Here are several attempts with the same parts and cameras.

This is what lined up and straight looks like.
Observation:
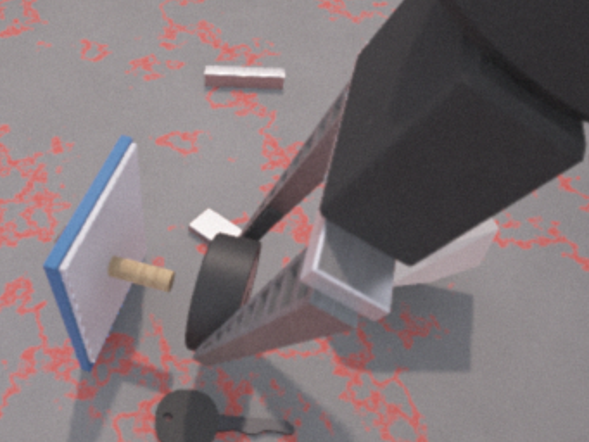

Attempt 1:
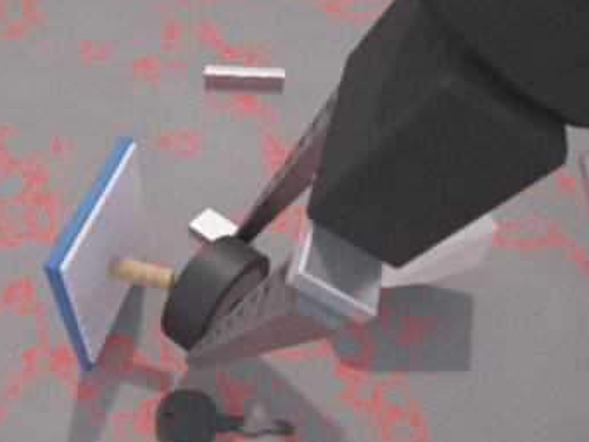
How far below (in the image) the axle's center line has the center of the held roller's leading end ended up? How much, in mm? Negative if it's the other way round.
-1
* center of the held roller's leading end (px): (199, 286)
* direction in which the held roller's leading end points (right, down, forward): [-0.77, -0.53, 0.37]
